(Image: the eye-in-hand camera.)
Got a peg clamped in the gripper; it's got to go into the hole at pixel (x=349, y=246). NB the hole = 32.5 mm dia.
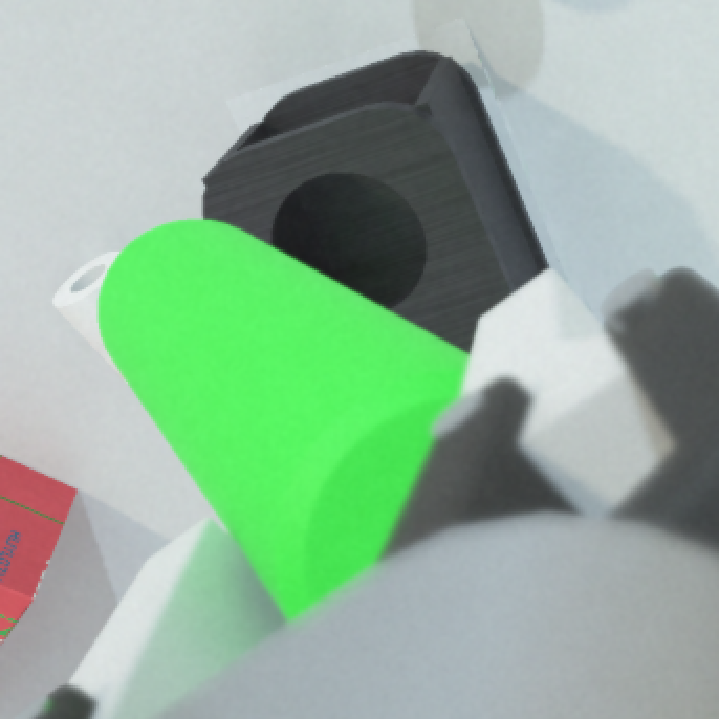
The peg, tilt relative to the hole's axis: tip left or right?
left
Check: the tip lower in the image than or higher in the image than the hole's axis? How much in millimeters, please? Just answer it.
13 mm higher
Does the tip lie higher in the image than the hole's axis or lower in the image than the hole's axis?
higher
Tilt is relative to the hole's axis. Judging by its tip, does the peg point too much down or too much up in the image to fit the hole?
down
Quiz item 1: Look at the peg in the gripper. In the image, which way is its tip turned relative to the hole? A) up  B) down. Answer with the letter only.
B
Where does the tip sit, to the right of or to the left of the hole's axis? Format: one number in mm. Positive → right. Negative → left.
-12
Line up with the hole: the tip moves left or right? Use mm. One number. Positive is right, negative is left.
12
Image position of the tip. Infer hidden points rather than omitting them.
[193, 308]
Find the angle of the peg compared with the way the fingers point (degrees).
29
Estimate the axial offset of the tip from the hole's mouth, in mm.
65
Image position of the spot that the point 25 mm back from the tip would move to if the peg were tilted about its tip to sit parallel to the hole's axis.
[145, 374]
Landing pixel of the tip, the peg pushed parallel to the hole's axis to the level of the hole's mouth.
[283, 186]
